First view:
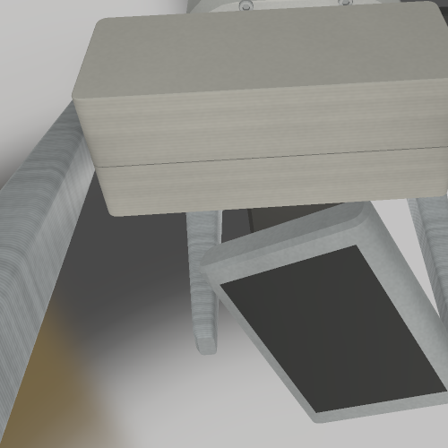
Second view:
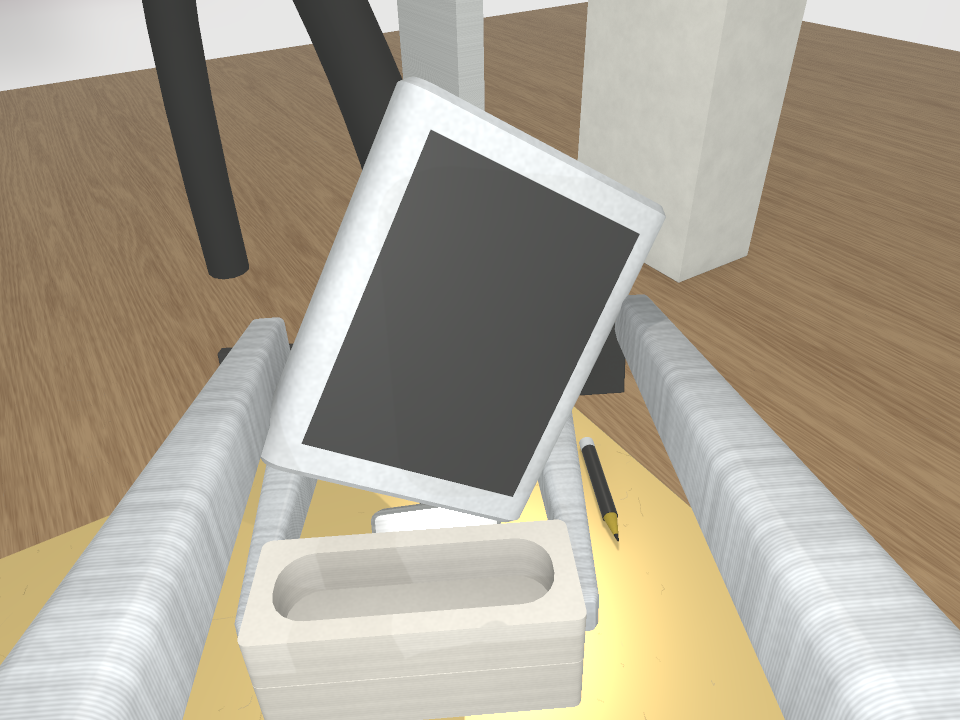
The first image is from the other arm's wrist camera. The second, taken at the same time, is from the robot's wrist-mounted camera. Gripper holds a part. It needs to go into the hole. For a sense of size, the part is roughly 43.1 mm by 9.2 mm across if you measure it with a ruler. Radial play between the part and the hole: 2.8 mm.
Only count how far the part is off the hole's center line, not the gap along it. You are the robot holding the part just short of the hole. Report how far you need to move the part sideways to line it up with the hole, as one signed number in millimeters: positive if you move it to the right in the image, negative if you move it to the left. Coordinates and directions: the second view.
+1.4 mm
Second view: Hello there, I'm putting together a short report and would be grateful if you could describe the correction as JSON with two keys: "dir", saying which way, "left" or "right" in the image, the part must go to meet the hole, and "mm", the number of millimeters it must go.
{"dir": "right", "mm": 1.4}
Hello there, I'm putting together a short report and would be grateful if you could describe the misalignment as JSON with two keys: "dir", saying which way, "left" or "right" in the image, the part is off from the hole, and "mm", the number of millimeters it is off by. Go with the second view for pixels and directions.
{"dir": "left", "mm": 1.4}
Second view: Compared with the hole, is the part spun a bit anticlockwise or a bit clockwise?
anticlockwise
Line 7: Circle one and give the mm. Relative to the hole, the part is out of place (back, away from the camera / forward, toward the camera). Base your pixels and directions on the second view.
Forward, toward the camera, 4.2 mm
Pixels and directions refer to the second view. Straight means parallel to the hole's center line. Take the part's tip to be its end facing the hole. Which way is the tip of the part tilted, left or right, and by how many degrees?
Left, 29.2 degrees
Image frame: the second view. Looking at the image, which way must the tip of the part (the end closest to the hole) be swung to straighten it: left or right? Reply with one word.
right
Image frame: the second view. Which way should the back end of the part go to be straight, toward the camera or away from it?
Toward the camera, by 15.0°.
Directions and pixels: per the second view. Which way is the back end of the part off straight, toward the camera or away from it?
Away from the camera, by 15.0°.
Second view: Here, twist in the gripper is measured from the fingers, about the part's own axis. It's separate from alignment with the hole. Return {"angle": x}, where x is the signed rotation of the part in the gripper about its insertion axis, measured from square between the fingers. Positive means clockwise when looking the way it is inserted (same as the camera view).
{"angle": -18.7}
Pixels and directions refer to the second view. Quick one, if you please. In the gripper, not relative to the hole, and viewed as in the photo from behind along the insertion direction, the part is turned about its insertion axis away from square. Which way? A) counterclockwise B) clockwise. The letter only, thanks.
A
